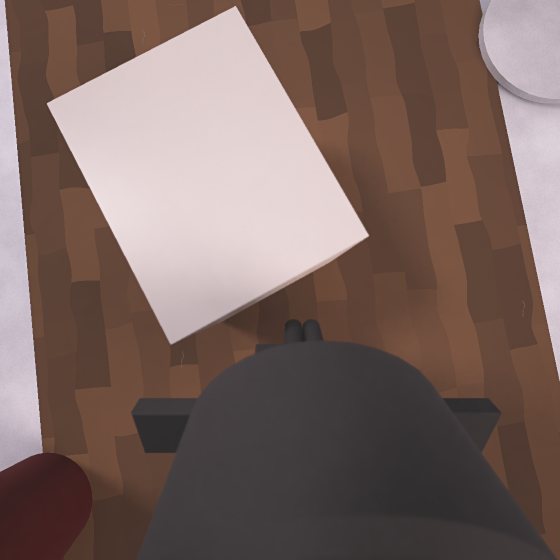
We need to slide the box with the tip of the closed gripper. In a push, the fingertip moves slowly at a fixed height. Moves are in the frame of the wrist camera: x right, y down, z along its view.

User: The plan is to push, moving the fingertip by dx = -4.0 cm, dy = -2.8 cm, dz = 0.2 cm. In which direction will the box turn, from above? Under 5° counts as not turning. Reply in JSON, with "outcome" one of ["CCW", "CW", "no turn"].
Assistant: {"outcome": "CW"}

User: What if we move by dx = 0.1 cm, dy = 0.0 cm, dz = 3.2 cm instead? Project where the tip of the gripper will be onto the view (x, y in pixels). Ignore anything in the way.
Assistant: (299, 324)

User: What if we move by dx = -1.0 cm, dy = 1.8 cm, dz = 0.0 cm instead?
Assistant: (281, 372)

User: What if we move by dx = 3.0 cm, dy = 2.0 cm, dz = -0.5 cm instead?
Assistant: (366, 381)

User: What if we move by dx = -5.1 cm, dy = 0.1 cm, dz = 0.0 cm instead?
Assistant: (196, 338)
